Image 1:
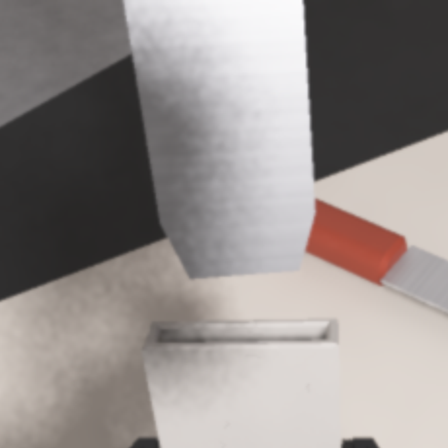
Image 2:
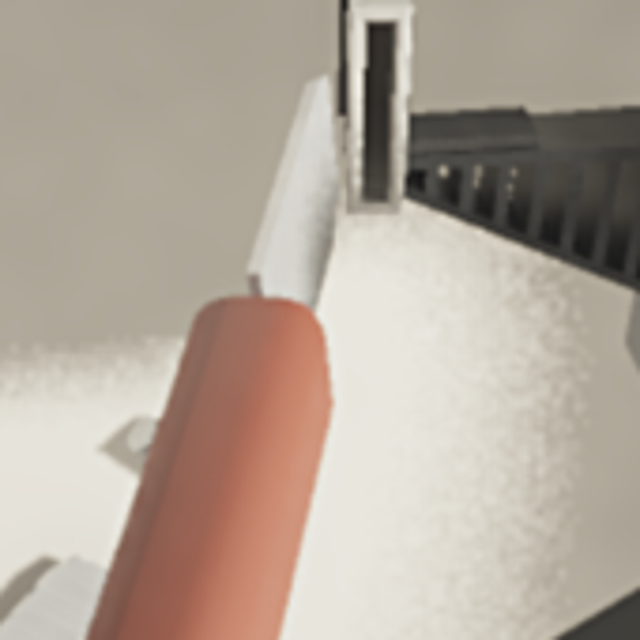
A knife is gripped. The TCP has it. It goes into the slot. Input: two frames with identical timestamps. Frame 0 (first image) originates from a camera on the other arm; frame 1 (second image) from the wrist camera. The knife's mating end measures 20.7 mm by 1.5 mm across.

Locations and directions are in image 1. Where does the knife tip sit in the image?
(244, 274)
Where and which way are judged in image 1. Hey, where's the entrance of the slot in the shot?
(242, 332)
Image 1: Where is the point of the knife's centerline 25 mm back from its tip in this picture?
(222, 76)
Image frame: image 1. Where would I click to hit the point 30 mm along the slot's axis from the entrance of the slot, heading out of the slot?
(218, 102)
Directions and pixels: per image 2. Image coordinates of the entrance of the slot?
(377, 117)
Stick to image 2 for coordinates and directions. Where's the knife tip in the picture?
(330, 135)
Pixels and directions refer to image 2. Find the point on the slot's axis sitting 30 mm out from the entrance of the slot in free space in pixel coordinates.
(379, 237)
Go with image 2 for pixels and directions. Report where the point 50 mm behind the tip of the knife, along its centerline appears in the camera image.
(263, 368)
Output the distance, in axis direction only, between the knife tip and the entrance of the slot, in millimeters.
6 mm
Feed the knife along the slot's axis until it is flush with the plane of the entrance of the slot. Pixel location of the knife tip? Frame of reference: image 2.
(330, 114)
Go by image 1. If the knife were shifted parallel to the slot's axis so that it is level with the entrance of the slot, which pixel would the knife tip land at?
(248, 310)
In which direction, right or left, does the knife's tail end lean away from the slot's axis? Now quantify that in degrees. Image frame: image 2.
left, 7.6°
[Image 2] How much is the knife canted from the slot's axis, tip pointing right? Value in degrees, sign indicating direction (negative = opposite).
7.6
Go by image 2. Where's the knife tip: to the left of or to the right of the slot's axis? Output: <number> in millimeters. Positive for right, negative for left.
-6
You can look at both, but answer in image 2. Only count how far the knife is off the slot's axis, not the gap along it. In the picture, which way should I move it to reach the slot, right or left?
right
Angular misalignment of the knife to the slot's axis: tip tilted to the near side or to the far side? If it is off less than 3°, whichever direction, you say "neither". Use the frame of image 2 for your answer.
neither
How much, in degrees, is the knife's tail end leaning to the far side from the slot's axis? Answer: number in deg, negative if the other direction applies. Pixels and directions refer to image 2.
1.7
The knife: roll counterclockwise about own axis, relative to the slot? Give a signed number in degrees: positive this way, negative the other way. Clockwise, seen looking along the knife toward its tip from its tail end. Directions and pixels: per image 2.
5.8
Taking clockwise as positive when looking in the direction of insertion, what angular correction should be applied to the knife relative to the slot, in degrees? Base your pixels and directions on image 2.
5.8°
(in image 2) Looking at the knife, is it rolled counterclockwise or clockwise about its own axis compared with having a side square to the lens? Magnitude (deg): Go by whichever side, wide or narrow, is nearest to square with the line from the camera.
counterclockwise, 21.0°
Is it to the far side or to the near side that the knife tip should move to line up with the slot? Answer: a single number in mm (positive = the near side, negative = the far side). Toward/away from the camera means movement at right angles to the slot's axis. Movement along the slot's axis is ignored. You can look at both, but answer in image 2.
-1
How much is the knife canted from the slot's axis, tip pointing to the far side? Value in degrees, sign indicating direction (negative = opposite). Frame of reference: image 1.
-7.7
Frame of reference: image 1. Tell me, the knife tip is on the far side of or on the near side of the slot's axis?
far side
